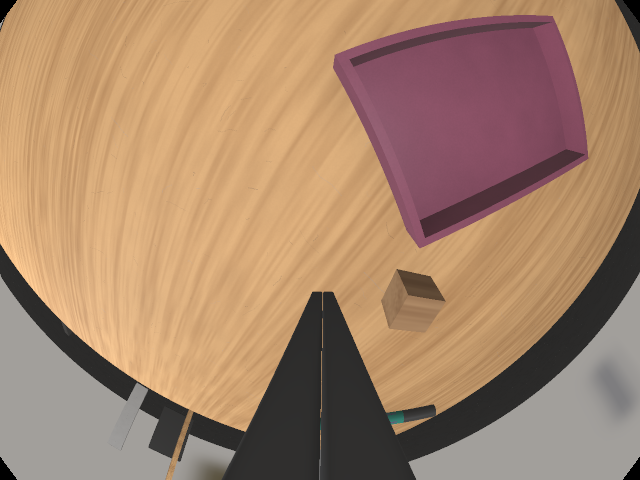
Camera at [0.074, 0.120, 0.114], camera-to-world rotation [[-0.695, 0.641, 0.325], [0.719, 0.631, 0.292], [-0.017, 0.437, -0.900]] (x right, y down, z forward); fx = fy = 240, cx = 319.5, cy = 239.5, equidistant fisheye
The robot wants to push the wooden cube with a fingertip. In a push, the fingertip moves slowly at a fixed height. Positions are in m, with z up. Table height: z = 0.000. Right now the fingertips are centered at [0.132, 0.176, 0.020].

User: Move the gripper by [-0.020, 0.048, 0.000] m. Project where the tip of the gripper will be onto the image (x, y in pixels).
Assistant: [405, 324]

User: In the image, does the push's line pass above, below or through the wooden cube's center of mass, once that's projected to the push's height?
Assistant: Below it

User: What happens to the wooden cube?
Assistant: It slides, and turns counterclockwise by about 35° (seen from above).

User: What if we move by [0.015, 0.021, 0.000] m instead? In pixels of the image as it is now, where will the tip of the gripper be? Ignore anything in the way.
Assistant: [329, 334]

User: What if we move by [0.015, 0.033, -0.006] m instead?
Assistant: [343, 335]

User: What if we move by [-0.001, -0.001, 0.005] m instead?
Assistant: [323, 304]

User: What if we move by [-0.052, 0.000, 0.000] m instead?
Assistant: [403, 235]

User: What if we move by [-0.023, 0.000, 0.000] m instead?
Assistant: [356, 274]
